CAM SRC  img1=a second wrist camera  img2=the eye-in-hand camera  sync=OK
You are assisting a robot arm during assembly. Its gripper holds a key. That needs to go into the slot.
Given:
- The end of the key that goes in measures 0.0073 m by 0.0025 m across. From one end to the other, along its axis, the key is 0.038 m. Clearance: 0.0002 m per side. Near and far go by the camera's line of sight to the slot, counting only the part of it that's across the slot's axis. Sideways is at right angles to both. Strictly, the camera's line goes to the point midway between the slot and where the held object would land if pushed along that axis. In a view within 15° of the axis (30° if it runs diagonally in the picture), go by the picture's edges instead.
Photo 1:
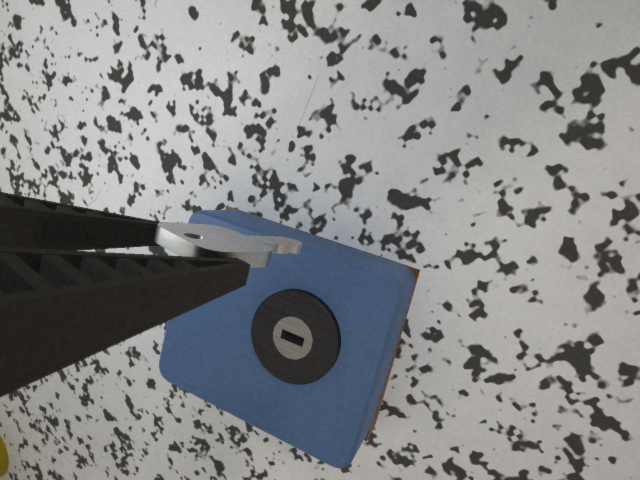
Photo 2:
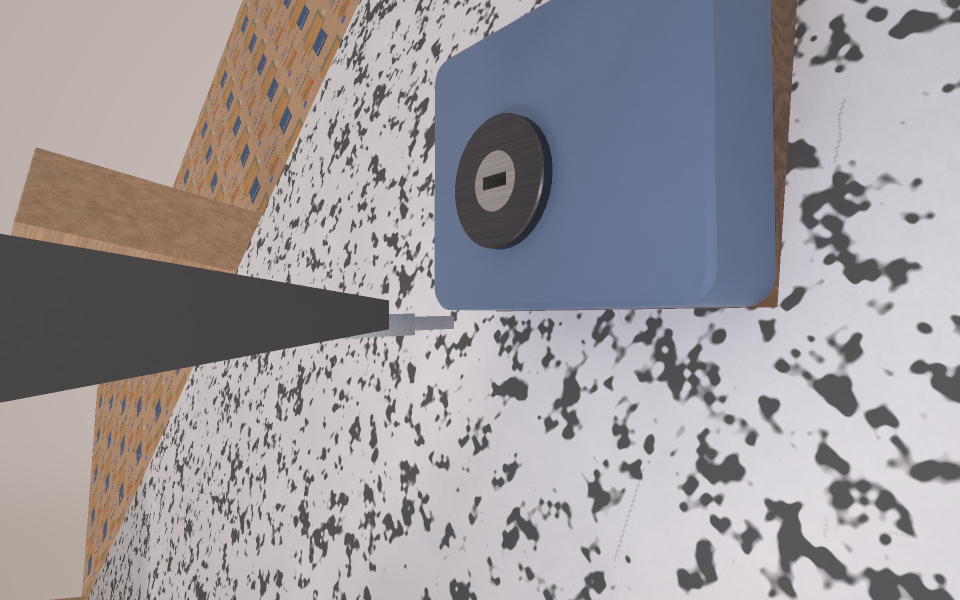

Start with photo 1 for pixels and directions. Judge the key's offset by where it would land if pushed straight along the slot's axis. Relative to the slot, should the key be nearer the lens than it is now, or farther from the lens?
Farther

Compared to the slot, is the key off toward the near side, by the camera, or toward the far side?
Toward the near side, 20.1 mm.

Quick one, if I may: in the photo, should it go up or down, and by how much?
Down, 23.3 mm

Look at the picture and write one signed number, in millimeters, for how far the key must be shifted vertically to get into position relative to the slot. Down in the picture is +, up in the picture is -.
+23.3 mm

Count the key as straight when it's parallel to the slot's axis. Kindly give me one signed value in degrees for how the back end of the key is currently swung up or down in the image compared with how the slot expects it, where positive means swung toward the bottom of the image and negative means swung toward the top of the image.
-10°

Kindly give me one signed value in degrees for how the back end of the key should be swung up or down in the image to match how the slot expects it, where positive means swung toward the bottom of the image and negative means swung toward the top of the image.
+10°

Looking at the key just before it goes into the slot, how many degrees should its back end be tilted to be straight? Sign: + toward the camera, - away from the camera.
+11°

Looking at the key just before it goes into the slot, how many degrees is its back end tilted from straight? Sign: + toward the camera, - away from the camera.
-11°

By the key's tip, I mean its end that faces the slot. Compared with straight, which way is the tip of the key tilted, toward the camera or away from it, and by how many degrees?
Toward the camera, 11°
